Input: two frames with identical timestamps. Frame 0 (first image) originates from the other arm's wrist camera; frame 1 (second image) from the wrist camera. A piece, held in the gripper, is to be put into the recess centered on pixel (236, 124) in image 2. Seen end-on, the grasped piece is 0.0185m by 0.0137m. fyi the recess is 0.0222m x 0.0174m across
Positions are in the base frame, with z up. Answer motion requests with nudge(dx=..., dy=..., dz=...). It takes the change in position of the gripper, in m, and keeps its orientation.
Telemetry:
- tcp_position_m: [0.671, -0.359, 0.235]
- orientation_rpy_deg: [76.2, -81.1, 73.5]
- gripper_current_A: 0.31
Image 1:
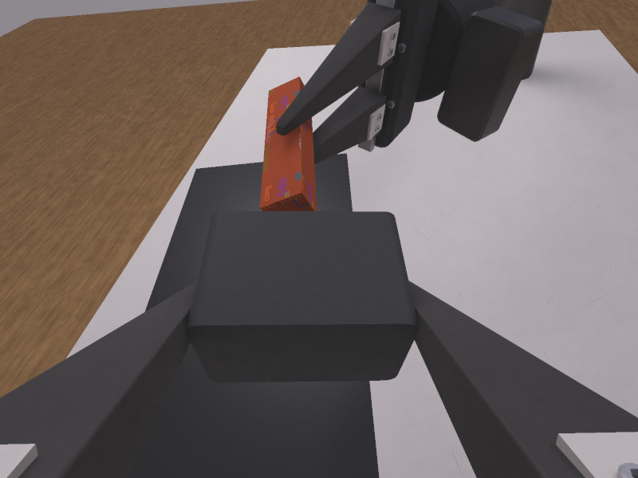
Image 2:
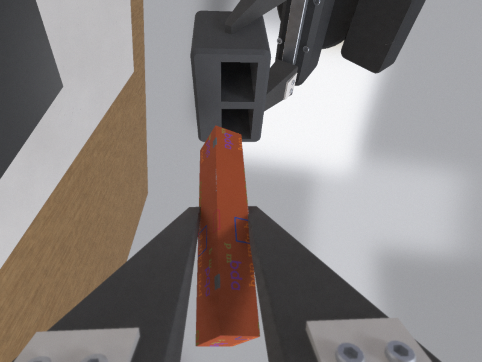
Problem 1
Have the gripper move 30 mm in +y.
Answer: nudge(dx=0.000, dy=0.030, dz=0.000)
